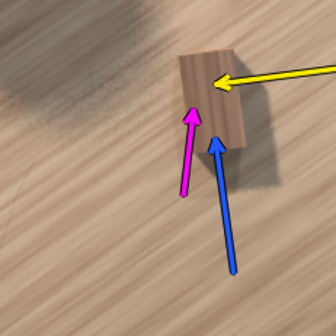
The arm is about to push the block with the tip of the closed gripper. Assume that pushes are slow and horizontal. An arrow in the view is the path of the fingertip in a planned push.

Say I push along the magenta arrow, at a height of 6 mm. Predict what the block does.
It slides, and turns clockwise by about 30° (seen from above).
